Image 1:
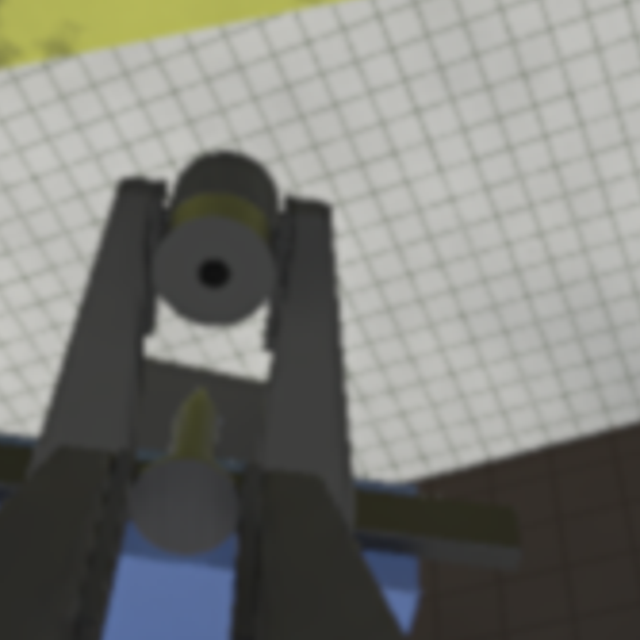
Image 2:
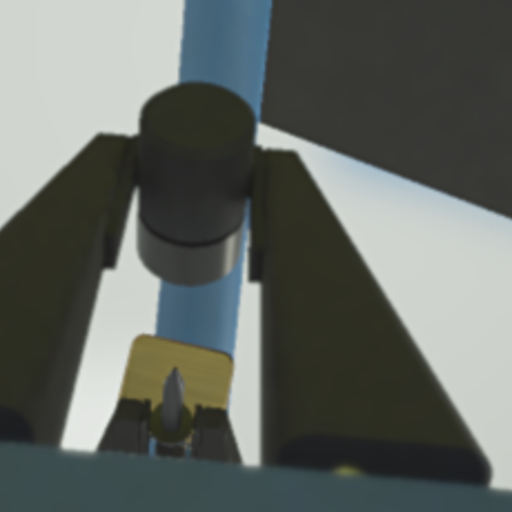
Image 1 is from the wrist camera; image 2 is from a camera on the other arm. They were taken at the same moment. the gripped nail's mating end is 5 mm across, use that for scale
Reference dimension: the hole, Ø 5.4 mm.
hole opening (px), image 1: [213, 273]
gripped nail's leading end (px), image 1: [201, 390]
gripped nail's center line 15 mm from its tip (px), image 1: [192, 453]
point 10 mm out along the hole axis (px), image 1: [209, 302]
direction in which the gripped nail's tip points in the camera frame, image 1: [0.06, -0.41, 0.91]
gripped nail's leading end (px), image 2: [175, 368]
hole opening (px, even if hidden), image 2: [188, 243]
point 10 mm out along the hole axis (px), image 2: [185, 279]
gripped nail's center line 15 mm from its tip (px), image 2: [172, 401]
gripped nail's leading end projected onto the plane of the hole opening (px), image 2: [187, 197]
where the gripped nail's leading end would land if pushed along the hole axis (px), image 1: [229, 208]
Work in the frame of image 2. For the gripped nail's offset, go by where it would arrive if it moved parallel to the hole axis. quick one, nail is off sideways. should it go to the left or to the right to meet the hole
to the right
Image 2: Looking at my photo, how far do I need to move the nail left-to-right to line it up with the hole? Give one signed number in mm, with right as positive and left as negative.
+0.8 mm
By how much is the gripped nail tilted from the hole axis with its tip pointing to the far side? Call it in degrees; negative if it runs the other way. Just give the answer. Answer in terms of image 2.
-4
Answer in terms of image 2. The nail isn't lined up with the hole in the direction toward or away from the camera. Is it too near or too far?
Too far
